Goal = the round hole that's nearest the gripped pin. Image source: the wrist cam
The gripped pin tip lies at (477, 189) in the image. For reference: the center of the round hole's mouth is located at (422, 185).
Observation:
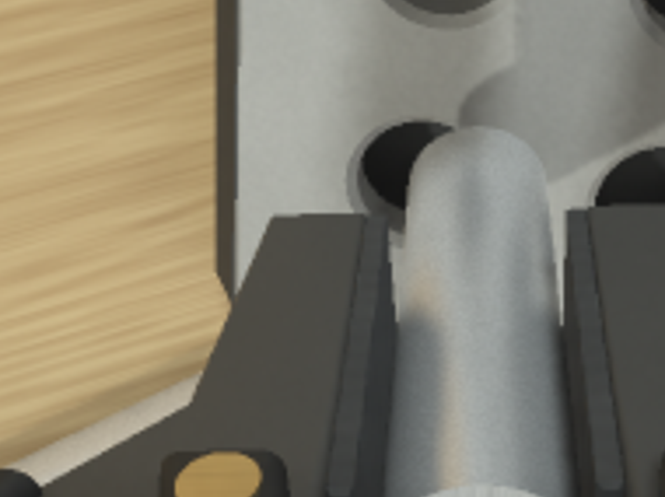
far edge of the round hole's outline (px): (420, 242)
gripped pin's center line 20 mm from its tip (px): (479, 301)
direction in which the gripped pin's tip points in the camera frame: [-0.01, -0.55, 0.84]
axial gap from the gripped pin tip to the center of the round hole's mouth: 7.5 mm
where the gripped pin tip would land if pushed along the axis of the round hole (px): (478, 155)
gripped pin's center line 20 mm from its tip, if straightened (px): (477, 300)
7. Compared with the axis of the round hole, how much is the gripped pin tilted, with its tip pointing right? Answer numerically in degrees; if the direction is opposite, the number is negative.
0
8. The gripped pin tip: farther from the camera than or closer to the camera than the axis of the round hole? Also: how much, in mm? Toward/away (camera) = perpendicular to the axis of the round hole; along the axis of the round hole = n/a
3.9 mm closer
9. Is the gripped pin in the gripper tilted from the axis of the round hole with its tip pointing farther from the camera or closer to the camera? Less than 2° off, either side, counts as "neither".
neither
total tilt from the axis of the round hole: 1°
